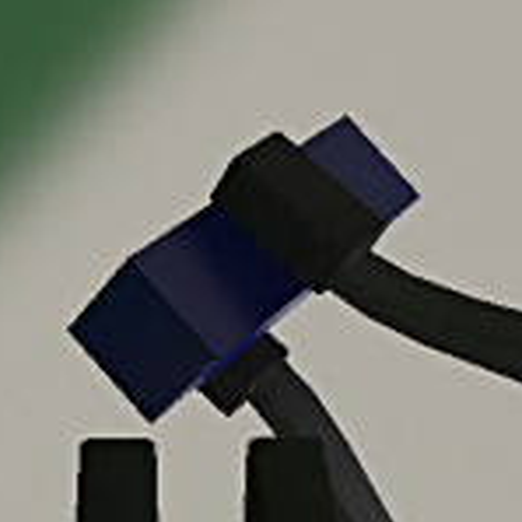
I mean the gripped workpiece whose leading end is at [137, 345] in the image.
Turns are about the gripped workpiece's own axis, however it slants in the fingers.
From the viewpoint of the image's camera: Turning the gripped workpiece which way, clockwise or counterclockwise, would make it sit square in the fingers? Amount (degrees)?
8.3° counterclockwise

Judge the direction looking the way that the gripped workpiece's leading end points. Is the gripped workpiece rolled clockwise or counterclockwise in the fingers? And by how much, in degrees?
8.3° counterclockwise

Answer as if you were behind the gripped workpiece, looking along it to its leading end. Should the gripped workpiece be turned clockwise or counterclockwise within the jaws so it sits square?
clockwise

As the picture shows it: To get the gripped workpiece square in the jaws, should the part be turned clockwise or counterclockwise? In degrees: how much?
8.3° counterclockwise
